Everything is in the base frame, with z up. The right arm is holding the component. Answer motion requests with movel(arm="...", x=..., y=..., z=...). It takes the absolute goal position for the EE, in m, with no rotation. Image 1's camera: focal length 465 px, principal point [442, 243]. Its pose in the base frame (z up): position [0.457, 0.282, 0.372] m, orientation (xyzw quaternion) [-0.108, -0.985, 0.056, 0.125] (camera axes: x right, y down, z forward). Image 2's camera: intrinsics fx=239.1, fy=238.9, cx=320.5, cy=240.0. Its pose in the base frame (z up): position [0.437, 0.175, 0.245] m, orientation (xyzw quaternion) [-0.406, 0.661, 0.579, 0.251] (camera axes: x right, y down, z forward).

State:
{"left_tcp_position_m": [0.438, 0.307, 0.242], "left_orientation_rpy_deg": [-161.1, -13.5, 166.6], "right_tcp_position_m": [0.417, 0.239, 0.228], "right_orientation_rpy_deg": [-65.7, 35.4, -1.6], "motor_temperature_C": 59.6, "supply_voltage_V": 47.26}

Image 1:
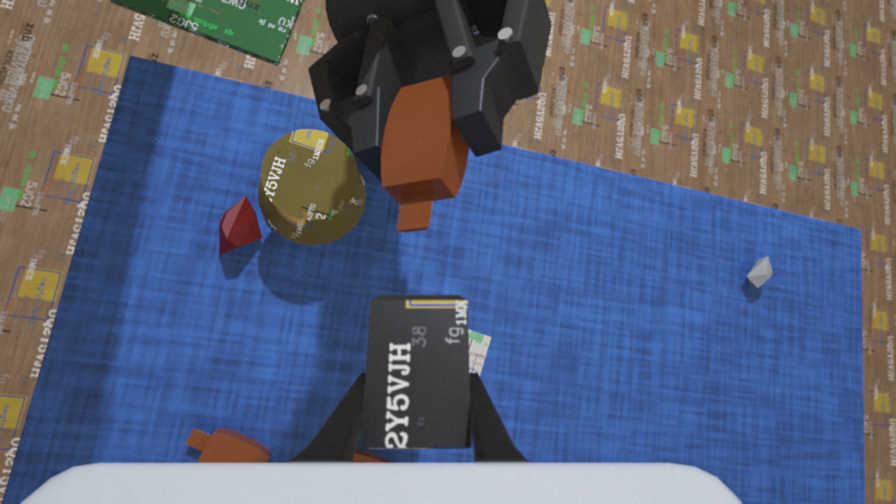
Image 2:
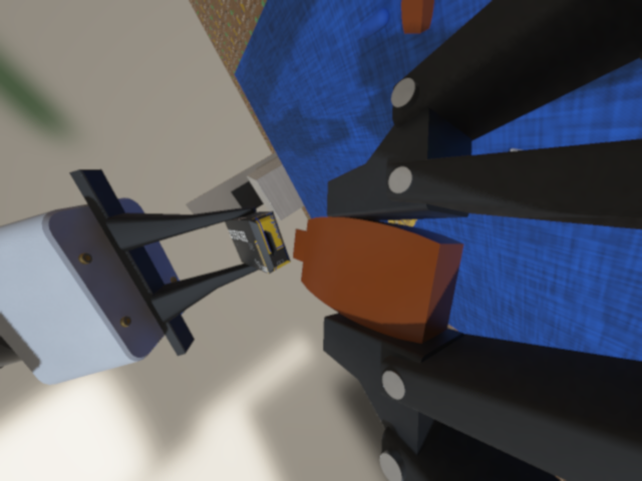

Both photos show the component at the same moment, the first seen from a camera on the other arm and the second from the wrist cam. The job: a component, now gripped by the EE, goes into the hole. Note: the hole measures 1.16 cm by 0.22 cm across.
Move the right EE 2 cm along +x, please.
movel(arm="right", x=0.437, y=0.239, z=0.228)
